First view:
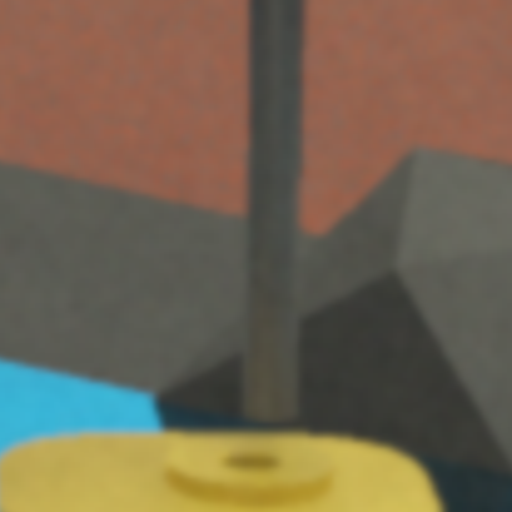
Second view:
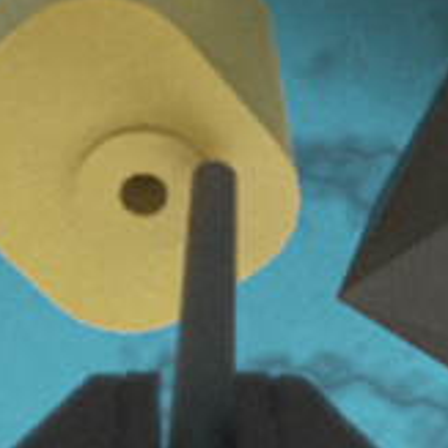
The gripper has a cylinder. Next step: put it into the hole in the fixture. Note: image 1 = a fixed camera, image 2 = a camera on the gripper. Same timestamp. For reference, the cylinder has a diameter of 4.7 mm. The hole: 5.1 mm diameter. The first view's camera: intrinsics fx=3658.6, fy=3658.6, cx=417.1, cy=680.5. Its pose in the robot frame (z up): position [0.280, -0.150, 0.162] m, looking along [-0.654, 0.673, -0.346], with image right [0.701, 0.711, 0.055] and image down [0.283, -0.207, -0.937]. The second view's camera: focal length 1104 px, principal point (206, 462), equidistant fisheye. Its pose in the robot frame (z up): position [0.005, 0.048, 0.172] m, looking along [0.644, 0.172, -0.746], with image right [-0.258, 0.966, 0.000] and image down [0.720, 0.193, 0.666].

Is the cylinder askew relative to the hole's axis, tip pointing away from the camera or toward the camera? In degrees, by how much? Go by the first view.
away, 1°
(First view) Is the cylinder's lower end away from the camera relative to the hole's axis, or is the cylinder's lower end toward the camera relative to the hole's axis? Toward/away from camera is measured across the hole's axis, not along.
away
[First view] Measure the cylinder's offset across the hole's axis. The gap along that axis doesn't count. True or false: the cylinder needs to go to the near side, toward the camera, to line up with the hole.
True
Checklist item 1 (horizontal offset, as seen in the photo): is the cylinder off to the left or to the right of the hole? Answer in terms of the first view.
Right
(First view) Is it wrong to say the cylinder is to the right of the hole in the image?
No
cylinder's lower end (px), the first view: (270, 413)
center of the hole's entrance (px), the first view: (250, 460)
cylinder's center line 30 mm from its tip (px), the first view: (276, 75)
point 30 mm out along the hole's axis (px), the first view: (264, 115)
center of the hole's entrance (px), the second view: (143, 195)
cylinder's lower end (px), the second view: (214, 180)
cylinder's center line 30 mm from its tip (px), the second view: (205, 351)
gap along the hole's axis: 0.0020 m
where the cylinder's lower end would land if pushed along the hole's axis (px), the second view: (214, 171)
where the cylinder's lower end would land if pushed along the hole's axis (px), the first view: (269, 436)
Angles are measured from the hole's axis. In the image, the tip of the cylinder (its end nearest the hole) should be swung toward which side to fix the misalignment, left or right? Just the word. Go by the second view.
left
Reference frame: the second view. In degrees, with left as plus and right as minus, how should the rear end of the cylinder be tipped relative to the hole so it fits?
-2°
